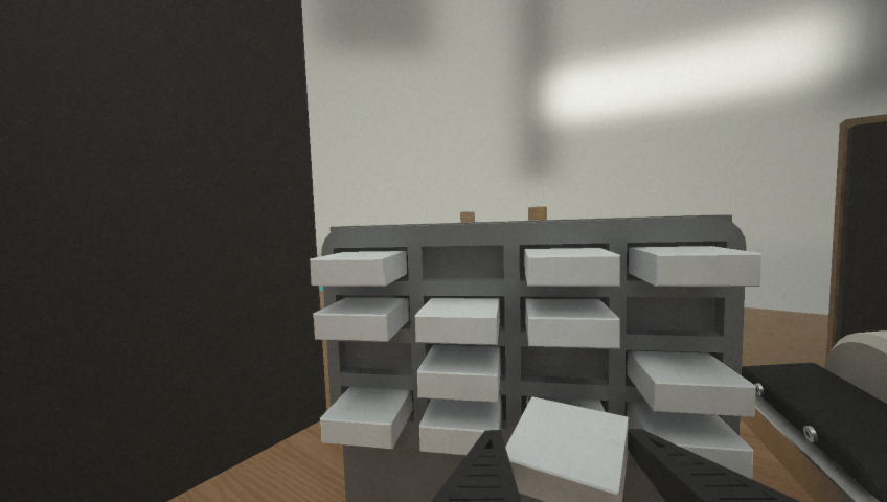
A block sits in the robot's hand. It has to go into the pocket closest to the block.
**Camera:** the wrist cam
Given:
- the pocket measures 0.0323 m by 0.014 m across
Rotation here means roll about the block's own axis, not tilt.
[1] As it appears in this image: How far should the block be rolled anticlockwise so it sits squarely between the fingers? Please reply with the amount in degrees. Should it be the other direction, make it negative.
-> -5.3

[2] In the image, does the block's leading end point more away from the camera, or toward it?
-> Away
